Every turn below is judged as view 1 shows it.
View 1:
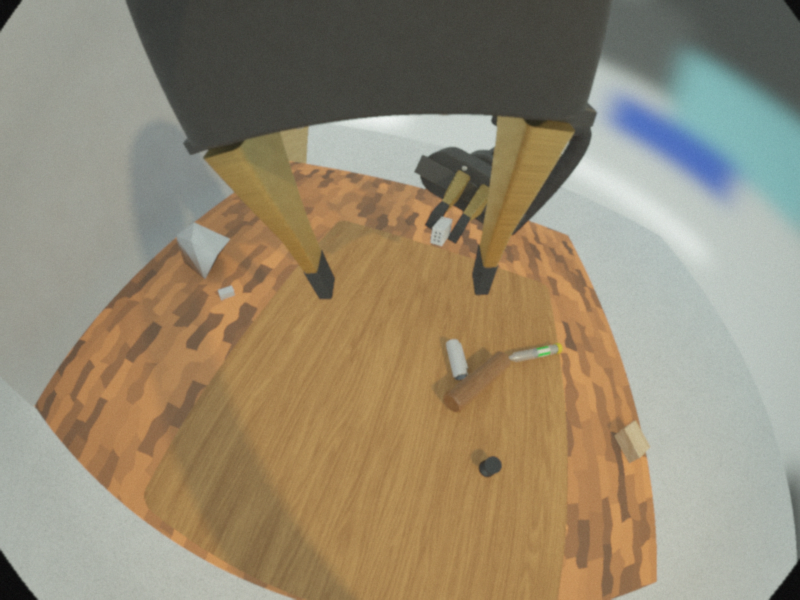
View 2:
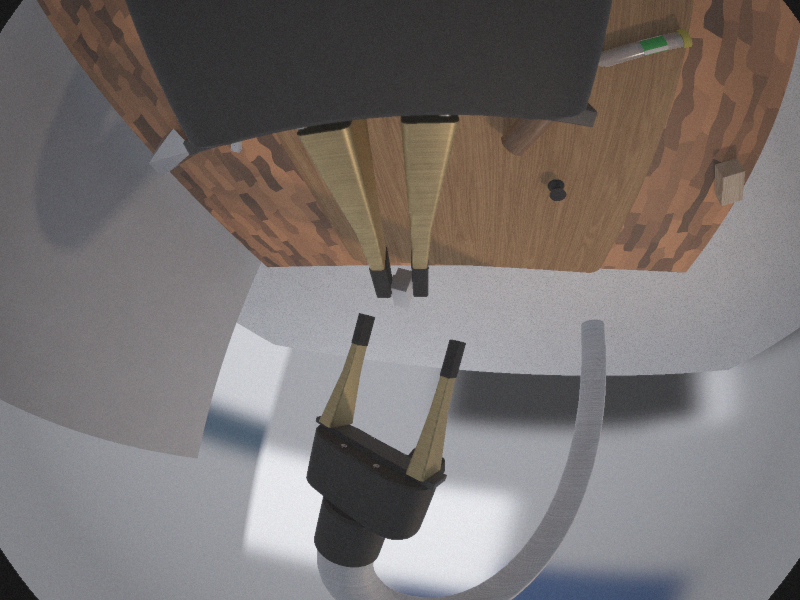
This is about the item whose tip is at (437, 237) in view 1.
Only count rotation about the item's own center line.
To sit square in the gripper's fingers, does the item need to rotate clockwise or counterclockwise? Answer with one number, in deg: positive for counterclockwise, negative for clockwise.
-18
